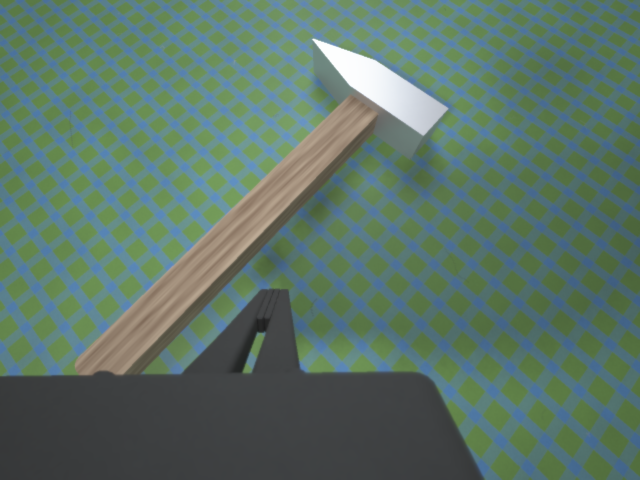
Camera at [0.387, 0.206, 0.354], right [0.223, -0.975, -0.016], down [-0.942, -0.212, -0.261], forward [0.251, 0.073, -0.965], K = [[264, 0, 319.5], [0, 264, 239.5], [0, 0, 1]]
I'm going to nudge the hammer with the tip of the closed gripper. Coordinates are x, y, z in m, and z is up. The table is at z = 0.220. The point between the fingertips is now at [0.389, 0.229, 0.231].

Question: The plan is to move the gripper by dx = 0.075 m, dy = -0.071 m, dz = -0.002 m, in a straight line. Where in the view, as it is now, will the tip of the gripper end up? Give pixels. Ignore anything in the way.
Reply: [446, 181]

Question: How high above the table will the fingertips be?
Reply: 0.009 m

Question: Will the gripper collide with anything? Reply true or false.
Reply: false
